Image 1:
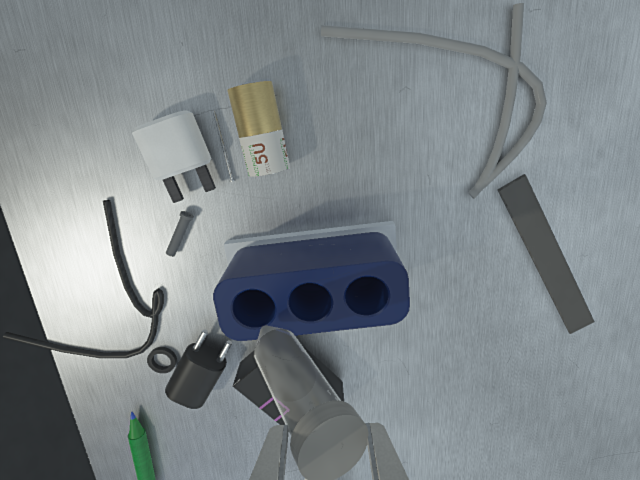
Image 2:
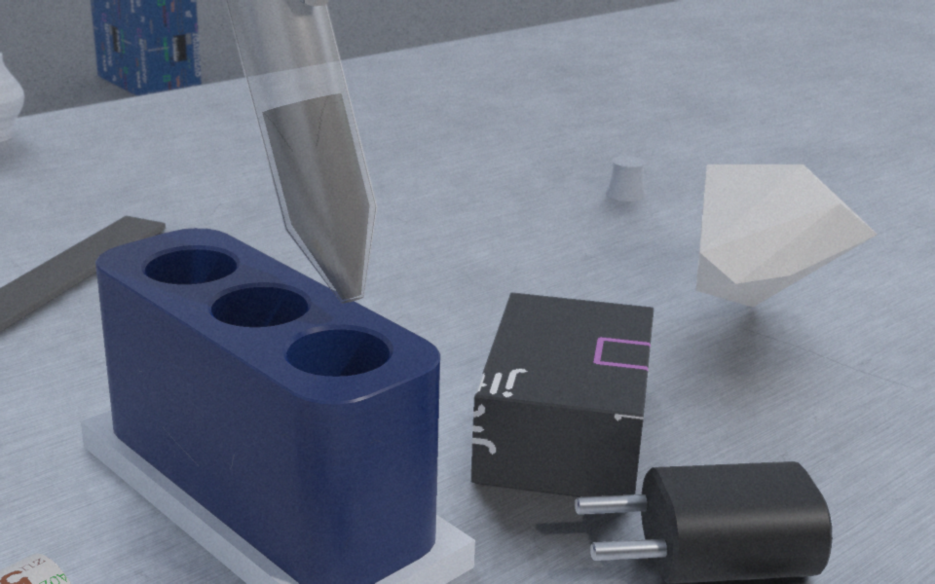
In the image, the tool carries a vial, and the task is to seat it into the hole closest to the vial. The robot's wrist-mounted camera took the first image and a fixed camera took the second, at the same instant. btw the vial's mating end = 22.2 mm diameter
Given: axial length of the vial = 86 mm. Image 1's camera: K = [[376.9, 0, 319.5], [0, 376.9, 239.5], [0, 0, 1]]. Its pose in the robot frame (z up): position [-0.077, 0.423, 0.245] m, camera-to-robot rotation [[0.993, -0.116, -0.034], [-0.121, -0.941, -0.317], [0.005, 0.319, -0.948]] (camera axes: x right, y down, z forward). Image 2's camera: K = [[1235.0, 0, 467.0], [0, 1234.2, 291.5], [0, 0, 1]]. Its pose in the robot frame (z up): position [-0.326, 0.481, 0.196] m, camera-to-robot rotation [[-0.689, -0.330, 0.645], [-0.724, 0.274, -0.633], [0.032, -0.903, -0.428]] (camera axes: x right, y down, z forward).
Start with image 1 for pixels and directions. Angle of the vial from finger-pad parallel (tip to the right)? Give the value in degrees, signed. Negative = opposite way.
-23
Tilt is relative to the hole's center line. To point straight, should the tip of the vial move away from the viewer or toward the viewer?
toward
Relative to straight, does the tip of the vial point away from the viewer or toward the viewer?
away
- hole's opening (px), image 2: [338, 349]
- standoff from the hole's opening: 8 mm
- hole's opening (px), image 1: [253, 309]
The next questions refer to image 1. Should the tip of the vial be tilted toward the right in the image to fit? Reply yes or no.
yes
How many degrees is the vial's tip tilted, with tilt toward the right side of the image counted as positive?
-22°
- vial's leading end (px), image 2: [352, 300]
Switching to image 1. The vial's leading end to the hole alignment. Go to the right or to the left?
left
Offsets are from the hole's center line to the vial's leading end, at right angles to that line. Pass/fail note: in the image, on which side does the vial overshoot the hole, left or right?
Right
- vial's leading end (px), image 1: [265, 330]
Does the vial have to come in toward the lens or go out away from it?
in
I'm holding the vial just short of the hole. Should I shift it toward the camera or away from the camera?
I should shift it toward the camera.
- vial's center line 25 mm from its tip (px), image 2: [326, 197]
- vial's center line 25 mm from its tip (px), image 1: [279, 354]
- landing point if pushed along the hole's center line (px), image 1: [267, 322]
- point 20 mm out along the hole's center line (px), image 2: [337, 271]
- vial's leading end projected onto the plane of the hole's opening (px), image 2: [352, 329]
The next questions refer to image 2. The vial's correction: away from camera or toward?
Toward the camera.
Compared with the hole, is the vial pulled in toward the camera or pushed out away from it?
Pushed out
